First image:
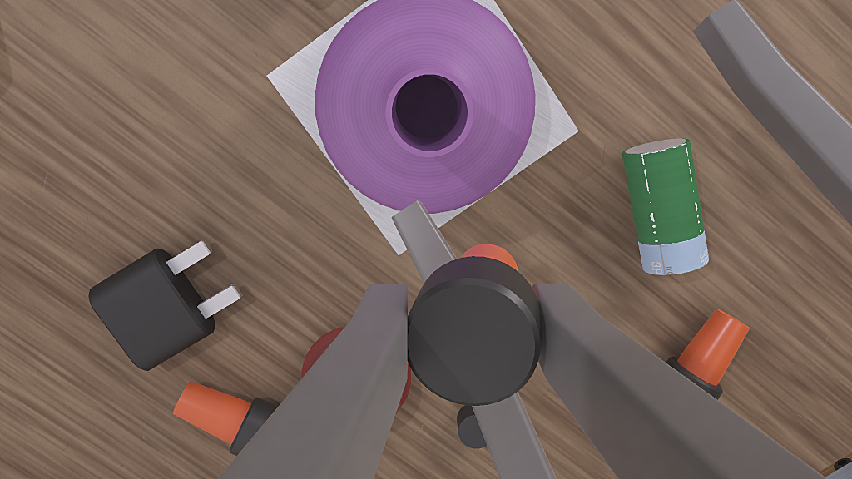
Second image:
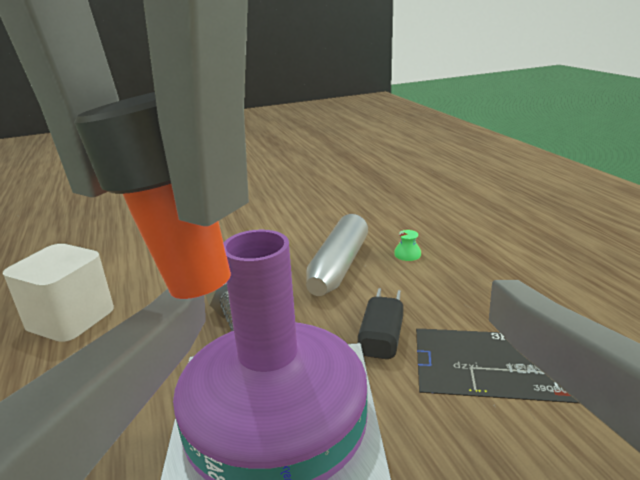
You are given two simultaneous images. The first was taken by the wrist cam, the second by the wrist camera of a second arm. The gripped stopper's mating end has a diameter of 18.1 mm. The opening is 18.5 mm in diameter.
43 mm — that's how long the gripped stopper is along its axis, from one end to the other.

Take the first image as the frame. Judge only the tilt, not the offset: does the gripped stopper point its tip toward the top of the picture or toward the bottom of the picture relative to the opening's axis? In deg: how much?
2° up

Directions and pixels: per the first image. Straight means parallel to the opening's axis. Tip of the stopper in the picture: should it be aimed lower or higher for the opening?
lower
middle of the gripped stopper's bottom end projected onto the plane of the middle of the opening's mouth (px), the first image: (482, 262)

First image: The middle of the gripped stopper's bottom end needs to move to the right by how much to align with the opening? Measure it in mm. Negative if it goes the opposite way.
-13.6
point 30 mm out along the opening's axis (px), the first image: (433, 119)
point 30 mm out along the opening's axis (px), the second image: (244, 153)
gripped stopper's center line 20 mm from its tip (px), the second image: (173, 205)

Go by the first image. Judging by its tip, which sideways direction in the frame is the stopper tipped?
Right

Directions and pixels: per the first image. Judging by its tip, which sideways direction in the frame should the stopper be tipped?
Left
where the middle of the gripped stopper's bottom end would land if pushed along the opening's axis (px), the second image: (206, 318)
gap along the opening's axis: 10.6 mm
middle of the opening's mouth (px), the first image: (429, 113)
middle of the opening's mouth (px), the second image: (255, 244)
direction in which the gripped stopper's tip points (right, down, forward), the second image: [0.21, 0.89, 0.41]

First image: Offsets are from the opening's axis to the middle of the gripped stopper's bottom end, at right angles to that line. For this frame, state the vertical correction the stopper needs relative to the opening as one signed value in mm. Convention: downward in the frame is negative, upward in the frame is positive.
+37.7 mm
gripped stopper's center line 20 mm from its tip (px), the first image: (480, 301)
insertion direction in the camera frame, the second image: [0.04, 0.88, 0.47]
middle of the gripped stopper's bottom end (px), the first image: (487, 273)
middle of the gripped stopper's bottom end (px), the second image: (200, 282)
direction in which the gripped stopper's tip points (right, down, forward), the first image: [0.15, -0.25, 0.96]

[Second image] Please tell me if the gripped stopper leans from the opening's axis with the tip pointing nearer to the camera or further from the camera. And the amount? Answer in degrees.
5° nearer

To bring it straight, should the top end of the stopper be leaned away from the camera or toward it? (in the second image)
Lean it 5 degrees toward the camera.
